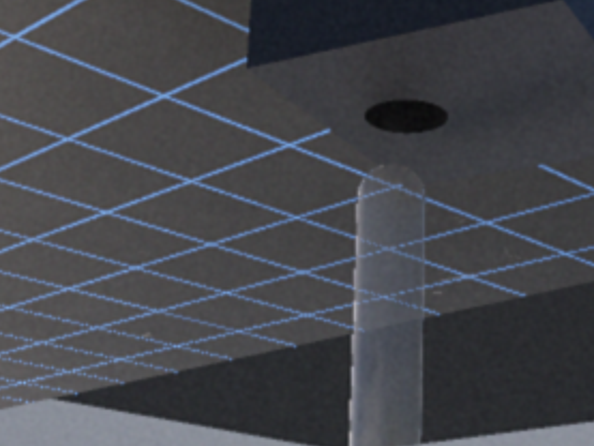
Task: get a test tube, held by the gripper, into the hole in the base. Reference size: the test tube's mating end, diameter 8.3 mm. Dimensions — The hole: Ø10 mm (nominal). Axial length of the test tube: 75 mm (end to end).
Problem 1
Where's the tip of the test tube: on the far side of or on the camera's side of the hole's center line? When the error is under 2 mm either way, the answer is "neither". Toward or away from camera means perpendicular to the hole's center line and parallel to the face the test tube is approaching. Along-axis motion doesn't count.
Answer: far side

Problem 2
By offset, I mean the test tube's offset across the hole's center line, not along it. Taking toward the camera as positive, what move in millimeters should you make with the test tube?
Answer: 8.8 mm

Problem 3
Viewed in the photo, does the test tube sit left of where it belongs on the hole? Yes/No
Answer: Yes

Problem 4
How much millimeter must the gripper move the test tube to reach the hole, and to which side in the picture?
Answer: 1.6 mm to the right

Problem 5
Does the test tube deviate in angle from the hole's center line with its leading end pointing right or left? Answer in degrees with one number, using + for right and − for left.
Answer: 0

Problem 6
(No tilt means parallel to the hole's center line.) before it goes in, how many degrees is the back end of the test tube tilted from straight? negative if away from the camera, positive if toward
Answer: -5°

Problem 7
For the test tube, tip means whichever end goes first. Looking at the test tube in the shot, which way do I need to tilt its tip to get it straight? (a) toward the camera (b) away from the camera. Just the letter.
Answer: b
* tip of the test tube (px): (392, 165)
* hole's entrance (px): (406, 117)
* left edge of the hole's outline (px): (364, 116)
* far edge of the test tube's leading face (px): (392, 170)
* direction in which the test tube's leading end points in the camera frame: [0.03, -0.96, 0.26]
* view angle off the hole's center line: 66°
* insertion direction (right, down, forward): [0.02, -0.94, 0.35]
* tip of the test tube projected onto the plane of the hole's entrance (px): (392, 145)
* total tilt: 5°
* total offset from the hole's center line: 9.0 mm
